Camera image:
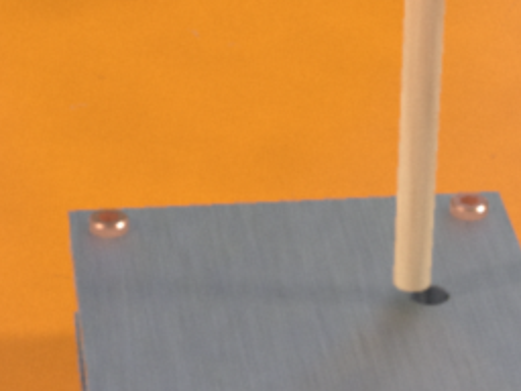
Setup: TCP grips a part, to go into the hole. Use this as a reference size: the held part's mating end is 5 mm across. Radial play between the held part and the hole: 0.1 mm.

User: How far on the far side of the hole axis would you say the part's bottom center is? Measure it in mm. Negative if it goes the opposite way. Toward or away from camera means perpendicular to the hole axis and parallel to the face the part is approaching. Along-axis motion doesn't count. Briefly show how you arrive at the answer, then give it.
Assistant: Bottom at (411, 282), hole at (429, 294)
Gap along the axis ≈ 2.3 mm
Pushed straight in, it lands at (411, 296)
Its miss has a component of 2.4 px closer to the camera
Scale that way ≈ 3.74 px/mm
Offset = 2.4 / 3.74 = 0.6 mm
Answer: -0.6
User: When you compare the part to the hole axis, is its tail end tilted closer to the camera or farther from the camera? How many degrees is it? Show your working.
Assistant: Bottom at (411, 282)
30 mm back along its center line: (421, 78)
If it were straight, that would be at (421, 78)
The difference has a component of 0.0 px farther from the camera
At about 3.46 px/mm, that's 0.0 / 3.46 = 0.0 mm
Its tail end leans asin(0.0 / 30) = 0° that way
Answer: 0°
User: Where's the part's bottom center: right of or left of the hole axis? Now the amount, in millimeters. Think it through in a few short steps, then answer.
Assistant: Bottom at (411, 282), hole at (429, 294)
Gap along the axis ≈ 2.3 mm
Pushed straight in, it lands at (411, 296)
Its miss has a component of 18.2 px left
Scale that way ≈ 7.26 px/mm
Offset = 18.2 / 7.26 = 2.5 mm
Answer: 2.5 mm left
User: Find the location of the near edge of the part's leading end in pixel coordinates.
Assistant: (411, 291)
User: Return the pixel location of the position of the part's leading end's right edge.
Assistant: (430, 282)
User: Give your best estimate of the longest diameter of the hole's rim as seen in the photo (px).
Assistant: 38
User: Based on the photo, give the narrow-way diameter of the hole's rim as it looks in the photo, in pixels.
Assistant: 20
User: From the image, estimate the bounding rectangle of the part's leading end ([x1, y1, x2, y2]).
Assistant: [393, 272, 430, 291]
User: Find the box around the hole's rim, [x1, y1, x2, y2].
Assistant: [410, 285, 448, 304]
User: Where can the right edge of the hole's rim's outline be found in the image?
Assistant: (448, 295)
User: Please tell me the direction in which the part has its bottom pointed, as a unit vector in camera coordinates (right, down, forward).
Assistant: [-0.04, 0.76, 0.64]
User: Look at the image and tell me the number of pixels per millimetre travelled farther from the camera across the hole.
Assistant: 3.7
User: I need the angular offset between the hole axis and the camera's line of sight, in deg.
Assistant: 59
